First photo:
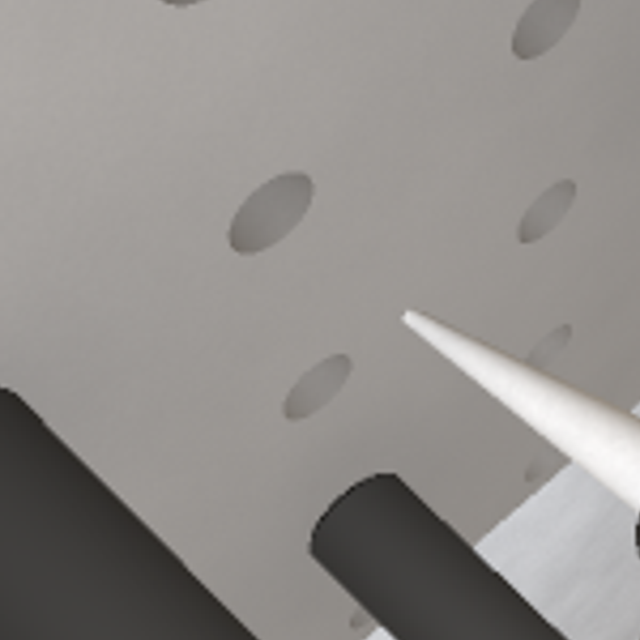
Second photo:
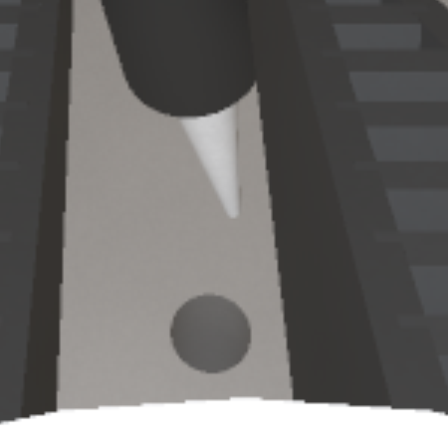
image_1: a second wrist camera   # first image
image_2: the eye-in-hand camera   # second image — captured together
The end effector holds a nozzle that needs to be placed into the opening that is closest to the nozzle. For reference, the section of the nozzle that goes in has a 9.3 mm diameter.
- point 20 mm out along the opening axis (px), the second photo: (218, 262)
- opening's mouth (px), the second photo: (210, 333)
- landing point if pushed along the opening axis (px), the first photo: (322, 234)
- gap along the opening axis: 13.5 mm
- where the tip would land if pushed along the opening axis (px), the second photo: (227, 259)
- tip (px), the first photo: (409, 315)
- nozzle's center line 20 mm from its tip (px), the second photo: (212, 128)

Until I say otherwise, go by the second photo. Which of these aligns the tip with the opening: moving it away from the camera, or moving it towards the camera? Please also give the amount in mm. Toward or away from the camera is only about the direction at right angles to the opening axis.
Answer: 10.3 mm towards

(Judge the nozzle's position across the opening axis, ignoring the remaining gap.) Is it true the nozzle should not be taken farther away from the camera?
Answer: Yes
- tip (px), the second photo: (233, 210)
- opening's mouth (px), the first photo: (271, 213)

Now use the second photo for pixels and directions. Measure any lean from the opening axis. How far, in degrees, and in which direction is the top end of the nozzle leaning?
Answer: 10° to the left

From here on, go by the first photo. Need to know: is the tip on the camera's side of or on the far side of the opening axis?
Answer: far side

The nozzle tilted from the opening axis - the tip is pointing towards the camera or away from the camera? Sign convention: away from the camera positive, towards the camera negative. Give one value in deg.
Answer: 3

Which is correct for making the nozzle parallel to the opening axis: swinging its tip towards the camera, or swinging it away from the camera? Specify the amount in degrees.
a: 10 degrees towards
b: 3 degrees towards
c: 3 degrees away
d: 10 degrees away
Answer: b
